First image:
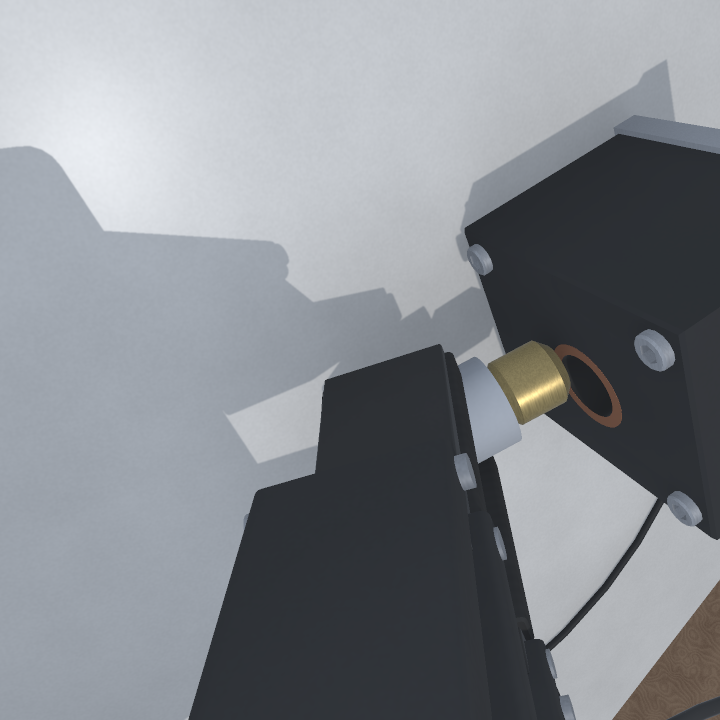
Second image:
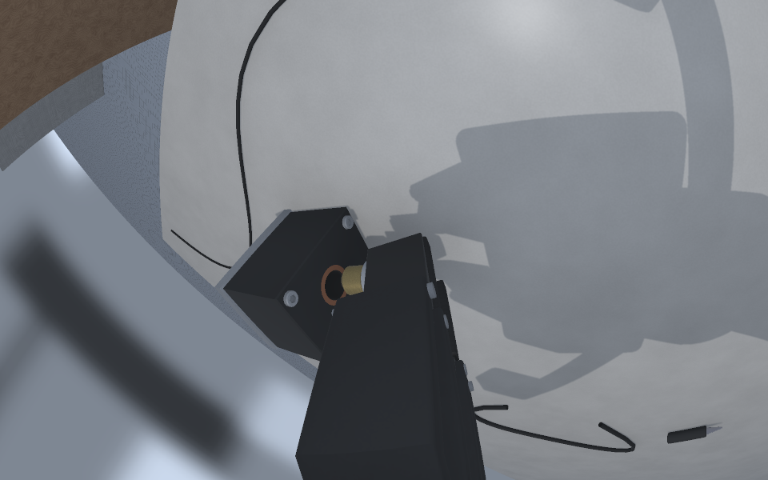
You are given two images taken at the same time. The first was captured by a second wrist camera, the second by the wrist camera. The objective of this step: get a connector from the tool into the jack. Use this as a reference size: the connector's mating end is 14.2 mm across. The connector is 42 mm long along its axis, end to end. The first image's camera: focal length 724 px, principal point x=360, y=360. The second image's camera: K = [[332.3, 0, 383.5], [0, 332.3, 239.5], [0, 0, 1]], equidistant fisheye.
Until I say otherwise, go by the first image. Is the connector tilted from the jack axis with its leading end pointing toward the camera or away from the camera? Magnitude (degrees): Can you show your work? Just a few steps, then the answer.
Leading end at x=556, y=366
10 mm back along its center line: x=513, y=389
If it were straight, that would be at x=517, y=392
The difference has a component of 1.6 px away from the camera
At about 1.56 px/mm, that's 1.6 / 1.56 = 1.0 mm
Its rear end leans asin(1.0 / 10) = 6° that way, so its leading end points toward the camera
Answer: toward, 6 deg

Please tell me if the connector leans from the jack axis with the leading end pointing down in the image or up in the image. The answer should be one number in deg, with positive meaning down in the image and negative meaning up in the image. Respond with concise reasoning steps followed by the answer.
Leading end at x=556, y=366
10 mm back along its center line: x=513, y=389
If it were straight, that would be at x=517, y=392
The difference has a component of 4.9 px up in the image
At about 5.01 px/mm, that's 4.9 / 5.01 = 1.0 mm
Its rear end leans asin(1.0 / 10) = 6° that way, so its leading end points down in the image
Answer: 6

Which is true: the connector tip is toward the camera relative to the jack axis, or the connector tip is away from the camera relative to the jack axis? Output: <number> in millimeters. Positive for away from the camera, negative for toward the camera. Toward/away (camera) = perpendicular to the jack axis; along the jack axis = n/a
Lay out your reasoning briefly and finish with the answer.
The first image: leading end at x=556, y=366, jack at x=586, y=385
The second image: leading end at x=347, y=280, jack at x=335, y=285
Let g be the gap along the axis, d the offset away from the first image's camera, and s the offset downward in the first image
s ≈ -6.5 mm
In the first image it looks 2.4 mm out along the axis: 0.92 g + 0.39 d + 0.01 s = 2.4
In the second image it looks -2.8 mm across the axis (down is positive): -1.0 d + 0.1 s = -2.8
Solving: g = 1.8 mm, d = 2.2 mm
Answer: 2.2
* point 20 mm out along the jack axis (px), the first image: x=506, y=440
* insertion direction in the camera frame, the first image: [0.83, -0.53, 0.16]
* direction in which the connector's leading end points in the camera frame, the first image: [0.88, -0.47, 0.05]
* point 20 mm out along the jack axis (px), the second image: x=369, y=288
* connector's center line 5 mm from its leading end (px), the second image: x=355, y=280
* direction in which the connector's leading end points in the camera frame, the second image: [-0.88, 0.10, 0.46]
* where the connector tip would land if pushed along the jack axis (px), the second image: x=344, y=280
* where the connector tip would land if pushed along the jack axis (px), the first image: x=563, y=361
